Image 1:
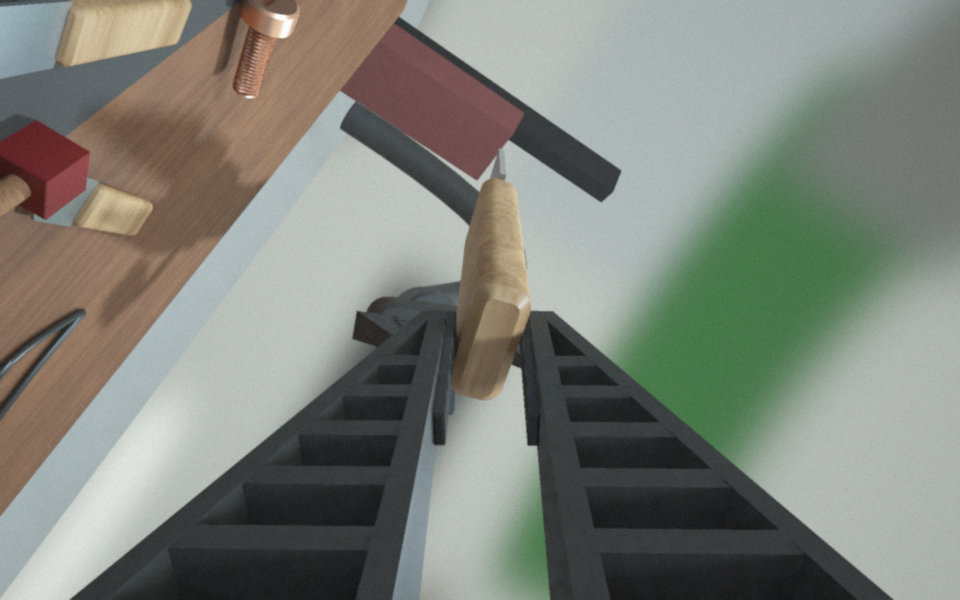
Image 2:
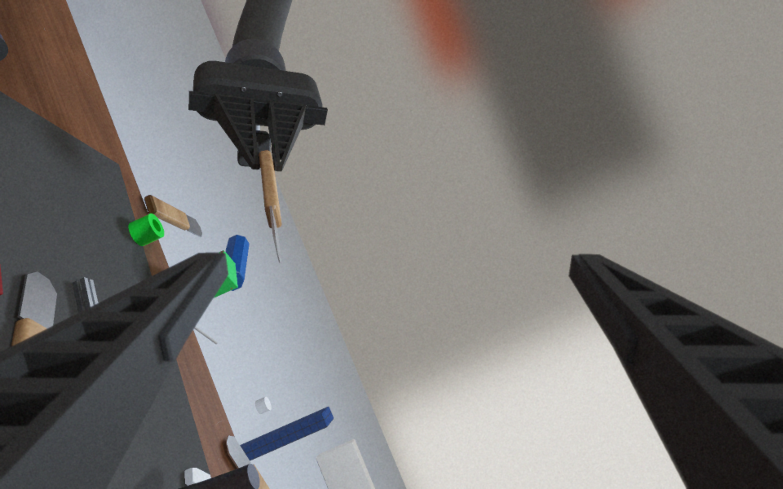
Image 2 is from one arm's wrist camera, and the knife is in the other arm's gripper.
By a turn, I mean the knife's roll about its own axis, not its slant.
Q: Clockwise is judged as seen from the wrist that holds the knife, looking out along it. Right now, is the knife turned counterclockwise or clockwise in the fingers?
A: Clockwise
